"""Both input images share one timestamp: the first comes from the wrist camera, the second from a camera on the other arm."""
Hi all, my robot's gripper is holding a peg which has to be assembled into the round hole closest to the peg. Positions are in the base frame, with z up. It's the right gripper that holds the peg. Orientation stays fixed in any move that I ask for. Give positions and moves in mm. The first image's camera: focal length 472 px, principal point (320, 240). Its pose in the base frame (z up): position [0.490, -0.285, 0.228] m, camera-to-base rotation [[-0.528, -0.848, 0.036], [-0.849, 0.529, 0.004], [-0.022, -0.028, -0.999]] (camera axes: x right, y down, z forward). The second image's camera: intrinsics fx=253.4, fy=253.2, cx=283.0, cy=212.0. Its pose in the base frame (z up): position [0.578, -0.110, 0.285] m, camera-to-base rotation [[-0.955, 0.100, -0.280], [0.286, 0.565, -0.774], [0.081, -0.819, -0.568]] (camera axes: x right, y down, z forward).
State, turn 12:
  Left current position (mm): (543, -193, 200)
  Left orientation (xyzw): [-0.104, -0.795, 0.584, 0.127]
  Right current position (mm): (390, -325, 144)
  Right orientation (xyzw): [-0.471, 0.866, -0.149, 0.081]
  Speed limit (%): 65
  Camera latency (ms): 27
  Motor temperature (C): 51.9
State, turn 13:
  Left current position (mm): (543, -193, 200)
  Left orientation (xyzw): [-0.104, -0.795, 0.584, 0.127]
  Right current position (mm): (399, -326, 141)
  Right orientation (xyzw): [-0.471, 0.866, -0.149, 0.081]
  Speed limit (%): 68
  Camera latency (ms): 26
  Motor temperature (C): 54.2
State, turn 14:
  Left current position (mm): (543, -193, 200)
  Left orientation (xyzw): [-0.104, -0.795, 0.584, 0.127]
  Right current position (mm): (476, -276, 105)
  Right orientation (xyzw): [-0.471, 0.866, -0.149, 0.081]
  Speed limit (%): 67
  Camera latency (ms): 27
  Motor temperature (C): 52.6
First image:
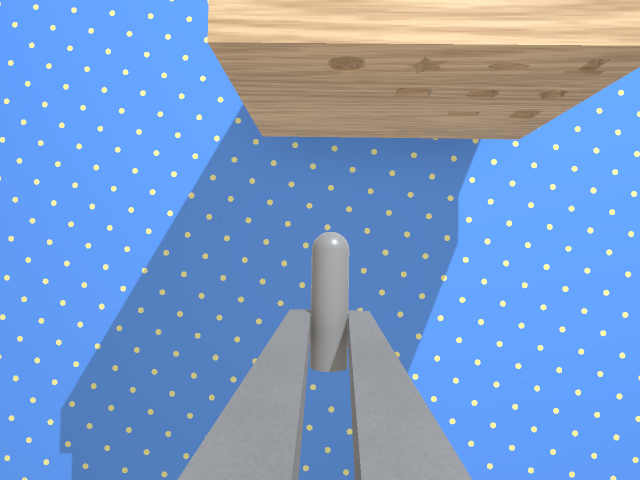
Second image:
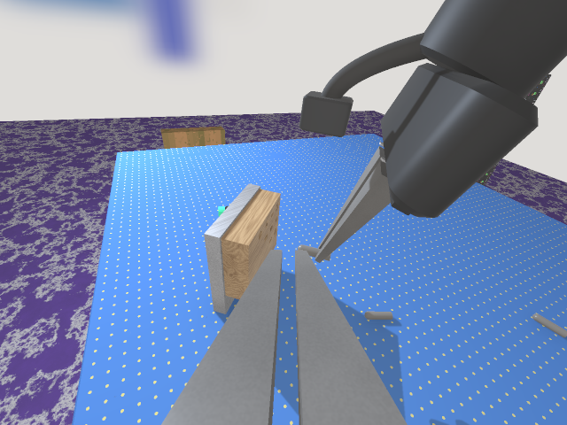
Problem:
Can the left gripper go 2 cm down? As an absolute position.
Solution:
(543, -193, 180)
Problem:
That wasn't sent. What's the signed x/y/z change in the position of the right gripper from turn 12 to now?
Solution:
(86, 49, -39)
